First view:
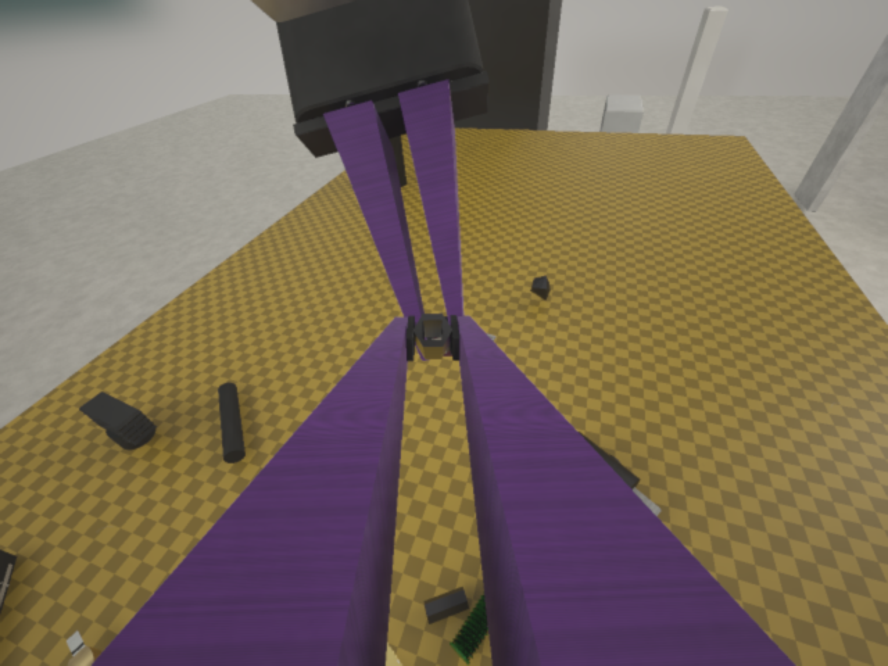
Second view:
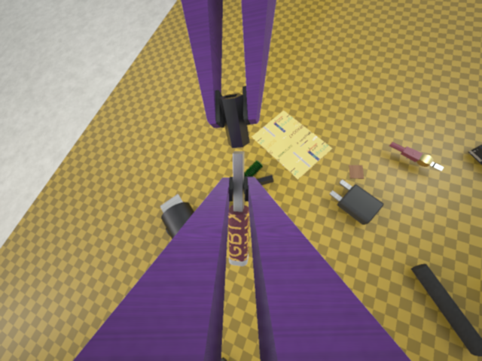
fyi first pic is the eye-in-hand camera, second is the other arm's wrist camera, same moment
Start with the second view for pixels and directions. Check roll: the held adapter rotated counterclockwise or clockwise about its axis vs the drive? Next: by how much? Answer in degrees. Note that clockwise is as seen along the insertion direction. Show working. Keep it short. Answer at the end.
Across its leading end, its midline runs from [229, 144] to [249, 143]
Matched to the drive, that would run from [229, 144] to [249, 143]
So it's rolled about 0°
Final answer: 0 degrees
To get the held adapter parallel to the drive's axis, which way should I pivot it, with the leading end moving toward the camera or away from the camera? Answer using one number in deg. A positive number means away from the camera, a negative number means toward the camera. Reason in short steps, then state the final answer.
If it were straight, the held adapter would be seen about 78° from end-on
It's seen about 66° from end-on
Its rear end leans 78 - 66 = 12° toward the camera, so its leading end points away from the camera
Final answer: -12
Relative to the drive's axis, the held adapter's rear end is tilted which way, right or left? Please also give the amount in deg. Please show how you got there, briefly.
Leading end at [239, 143]
20 mm back along its center line: [233, 110]
If it were straight, that would be at [239, 108]
The difference has a component of 5.9 px left
At about 1.81 px/mm, that's 5.9 / 1.81 = 3.3 mm
Its rear end leans asin(3.3 / 20) = 9° that way, so its leading end points right
Final answer: Left, 9 degrees
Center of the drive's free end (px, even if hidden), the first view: [436, 347]
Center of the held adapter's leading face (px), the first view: [433, 345]
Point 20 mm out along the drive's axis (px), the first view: [429, 350]
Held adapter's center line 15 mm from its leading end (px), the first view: [432, 337]
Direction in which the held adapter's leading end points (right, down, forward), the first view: [-0.02, 0.22, 0.98]
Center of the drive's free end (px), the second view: [238, 152]
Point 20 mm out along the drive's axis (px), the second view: [238, 118]
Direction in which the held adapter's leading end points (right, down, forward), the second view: [0.16, 0.82, 0.55]
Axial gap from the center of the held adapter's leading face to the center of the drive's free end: 5.6 mm
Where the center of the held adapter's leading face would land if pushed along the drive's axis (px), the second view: [239, 153]
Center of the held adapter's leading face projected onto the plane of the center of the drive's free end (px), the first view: [434, 344]
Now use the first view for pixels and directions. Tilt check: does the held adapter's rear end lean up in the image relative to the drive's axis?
Yes
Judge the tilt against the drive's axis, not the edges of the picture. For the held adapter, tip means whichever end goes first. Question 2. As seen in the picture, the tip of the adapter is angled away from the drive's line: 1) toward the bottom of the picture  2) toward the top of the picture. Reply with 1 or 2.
1
